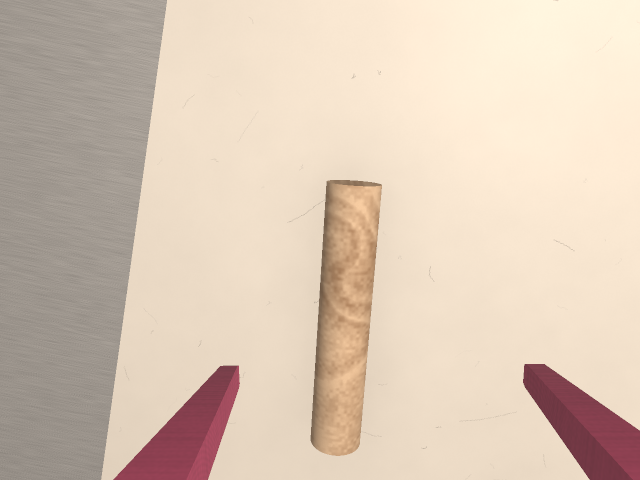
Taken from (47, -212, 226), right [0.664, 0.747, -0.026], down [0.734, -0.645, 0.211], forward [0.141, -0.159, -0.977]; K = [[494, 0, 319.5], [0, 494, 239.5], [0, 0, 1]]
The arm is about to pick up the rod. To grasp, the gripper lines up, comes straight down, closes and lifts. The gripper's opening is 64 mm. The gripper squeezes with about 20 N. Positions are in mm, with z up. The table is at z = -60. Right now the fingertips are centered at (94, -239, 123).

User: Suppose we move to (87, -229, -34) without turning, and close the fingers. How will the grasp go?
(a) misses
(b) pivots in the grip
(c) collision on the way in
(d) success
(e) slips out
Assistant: e
